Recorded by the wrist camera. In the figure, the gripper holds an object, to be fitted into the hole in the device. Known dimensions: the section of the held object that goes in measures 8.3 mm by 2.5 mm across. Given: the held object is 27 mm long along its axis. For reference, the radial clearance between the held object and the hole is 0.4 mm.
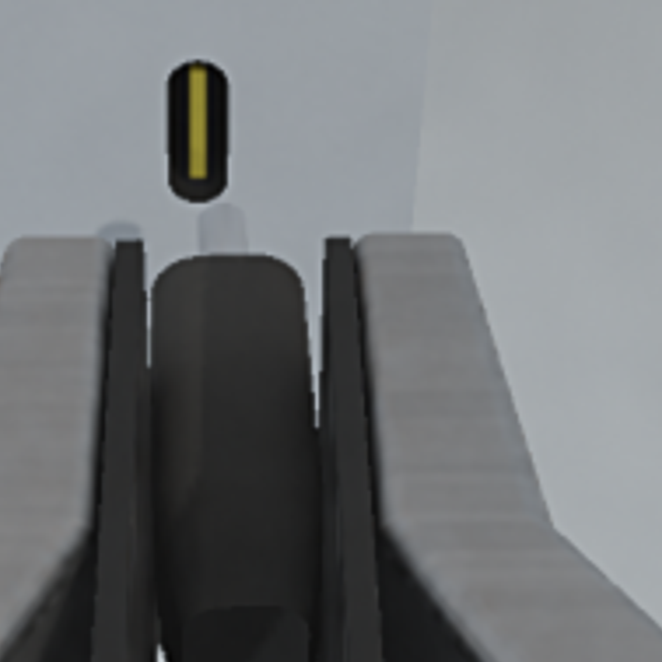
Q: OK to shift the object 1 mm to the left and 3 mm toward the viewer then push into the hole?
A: Yes. It's already straight, so go ahead.
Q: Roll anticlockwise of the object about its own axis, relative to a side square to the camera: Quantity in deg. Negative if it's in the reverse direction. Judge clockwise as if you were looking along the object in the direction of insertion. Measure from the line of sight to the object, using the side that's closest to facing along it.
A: -2
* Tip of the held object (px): [222, 264]
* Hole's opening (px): [197, 133]
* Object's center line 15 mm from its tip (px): [233, 472]
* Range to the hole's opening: 11.1 cm
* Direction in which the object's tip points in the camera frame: [-0.02, -0.72, 0.69]
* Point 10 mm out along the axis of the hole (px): [196, 251]
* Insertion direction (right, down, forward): [0.01, -0.71, 0.70]
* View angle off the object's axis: 39°
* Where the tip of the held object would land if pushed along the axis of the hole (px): [222, 176]
